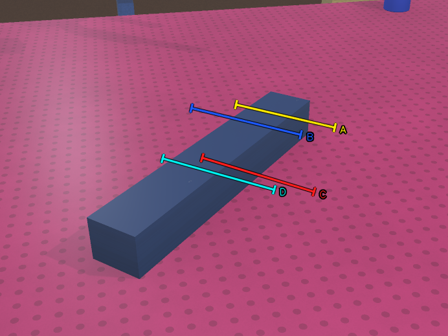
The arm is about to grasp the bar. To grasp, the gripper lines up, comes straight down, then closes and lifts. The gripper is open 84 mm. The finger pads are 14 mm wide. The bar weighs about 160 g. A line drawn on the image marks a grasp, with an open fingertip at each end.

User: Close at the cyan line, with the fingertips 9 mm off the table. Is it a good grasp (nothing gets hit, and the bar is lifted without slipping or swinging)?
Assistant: Yes
